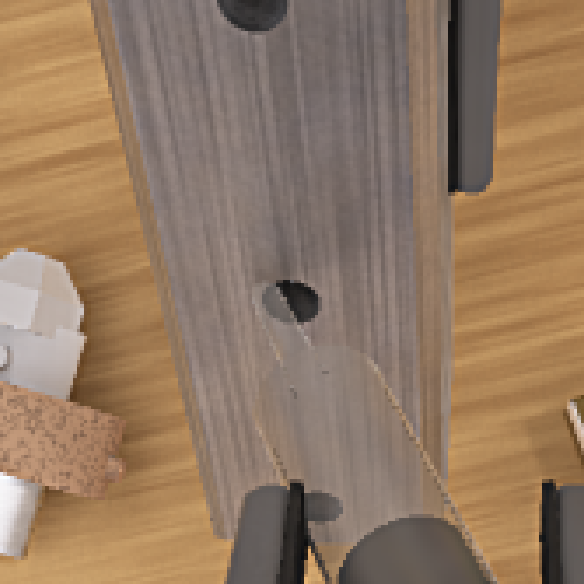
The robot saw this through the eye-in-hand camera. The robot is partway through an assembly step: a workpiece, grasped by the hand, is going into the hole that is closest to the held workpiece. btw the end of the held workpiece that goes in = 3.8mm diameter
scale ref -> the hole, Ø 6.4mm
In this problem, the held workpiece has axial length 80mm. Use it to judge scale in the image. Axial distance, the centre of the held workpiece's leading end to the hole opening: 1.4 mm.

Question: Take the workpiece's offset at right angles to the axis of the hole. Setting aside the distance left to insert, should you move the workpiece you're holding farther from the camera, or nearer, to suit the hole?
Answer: Farther

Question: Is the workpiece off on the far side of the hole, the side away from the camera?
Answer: No

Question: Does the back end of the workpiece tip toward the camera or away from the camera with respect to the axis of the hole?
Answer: Toward

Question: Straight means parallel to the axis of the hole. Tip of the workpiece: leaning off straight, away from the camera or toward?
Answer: Away

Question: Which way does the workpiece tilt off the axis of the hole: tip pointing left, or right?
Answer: Left

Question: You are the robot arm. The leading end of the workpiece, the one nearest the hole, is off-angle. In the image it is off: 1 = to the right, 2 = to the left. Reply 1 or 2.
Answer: 2
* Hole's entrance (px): (291, 302)
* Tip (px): (265, 294)
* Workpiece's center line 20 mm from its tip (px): (319, 402)
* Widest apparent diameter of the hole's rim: 59 px
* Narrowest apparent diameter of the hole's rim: 43 px
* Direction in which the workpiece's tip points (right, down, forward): [-0.33, -0.67, 0.66]
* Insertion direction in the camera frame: [0.05, -0.82, 0.57]
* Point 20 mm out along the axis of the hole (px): (270, 441)
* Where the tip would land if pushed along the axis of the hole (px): (267, 285)
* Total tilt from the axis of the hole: 25 degrees
